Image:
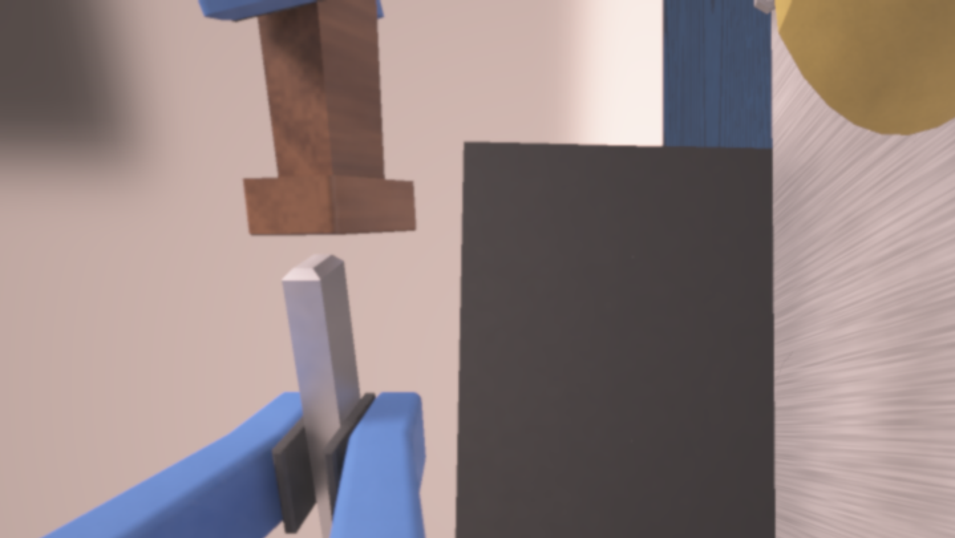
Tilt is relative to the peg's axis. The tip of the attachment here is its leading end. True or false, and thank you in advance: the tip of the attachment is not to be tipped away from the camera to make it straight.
False
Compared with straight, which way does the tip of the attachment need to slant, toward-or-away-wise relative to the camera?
Away from the camera
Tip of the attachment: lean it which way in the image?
Right
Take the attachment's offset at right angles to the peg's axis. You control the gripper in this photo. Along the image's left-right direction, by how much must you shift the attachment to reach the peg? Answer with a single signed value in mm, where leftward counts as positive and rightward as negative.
+4.3 mm
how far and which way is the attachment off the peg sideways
4.3 mm right
